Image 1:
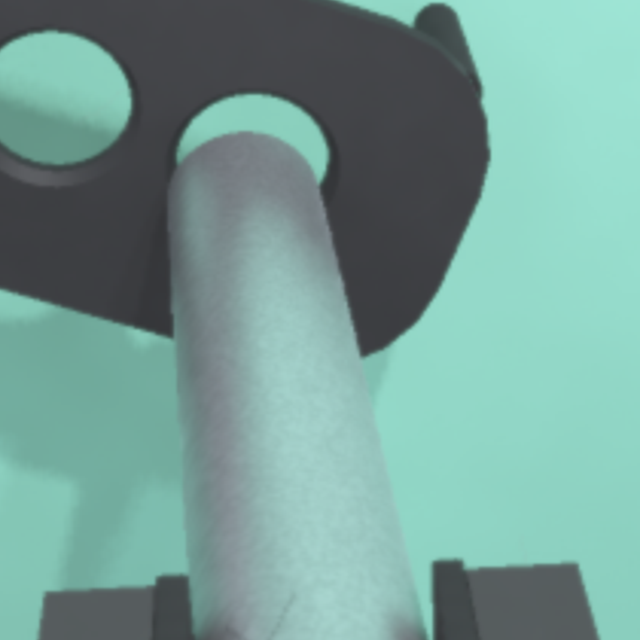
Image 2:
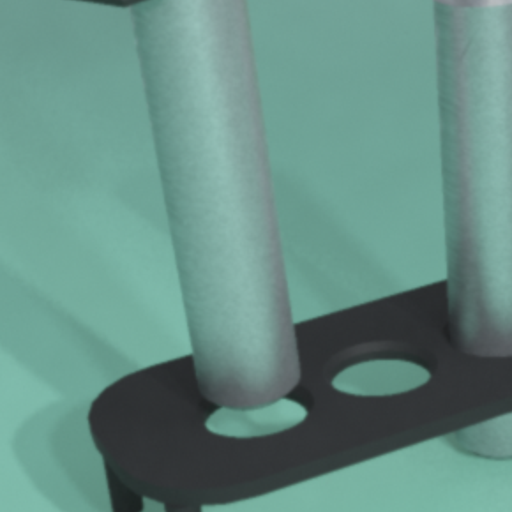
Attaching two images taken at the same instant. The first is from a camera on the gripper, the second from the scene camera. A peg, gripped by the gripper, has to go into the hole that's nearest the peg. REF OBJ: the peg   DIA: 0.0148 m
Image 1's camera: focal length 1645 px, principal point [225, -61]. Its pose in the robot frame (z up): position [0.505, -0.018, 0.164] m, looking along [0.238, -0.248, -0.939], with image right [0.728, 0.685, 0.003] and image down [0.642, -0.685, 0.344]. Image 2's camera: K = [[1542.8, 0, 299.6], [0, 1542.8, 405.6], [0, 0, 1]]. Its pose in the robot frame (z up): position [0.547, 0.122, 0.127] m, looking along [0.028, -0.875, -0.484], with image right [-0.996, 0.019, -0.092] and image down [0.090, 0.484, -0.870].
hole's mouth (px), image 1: [252, 168]
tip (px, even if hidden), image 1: [241, 191]
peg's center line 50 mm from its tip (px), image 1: [292, 532]
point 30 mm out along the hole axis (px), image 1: [259, 344]
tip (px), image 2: [251, 390]
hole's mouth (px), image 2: [254, 406]
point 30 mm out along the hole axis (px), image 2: [230, 212]
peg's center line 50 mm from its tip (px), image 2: [197, 59]
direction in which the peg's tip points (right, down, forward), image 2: [0.12, 0.84, 0.53]
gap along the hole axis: 2 mm
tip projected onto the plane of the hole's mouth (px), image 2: [252, 400]
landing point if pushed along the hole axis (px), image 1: [241, 183]
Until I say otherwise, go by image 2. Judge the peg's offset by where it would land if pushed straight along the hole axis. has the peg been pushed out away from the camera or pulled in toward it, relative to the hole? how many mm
pushed out away from the camera, 2 mm
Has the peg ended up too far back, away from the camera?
Yes
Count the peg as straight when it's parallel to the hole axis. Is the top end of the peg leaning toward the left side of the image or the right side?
Left side
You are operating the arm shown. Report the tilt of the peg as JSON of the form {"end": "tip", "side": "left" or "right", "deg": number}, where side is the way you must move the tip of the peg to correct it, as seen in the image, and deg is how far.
{"end": "tip", "side": "left", "deg": 2}
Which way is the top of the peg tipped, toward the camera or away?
toward
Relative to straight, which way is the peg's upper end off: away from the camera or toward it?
Its upper end is off toward the camera.
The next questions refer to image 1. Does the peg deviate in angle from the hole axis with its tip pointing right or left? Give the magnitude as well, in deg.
left, 3°
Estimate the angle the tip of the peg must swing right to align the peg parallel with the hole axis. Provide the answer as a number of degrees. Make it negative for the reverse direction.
3
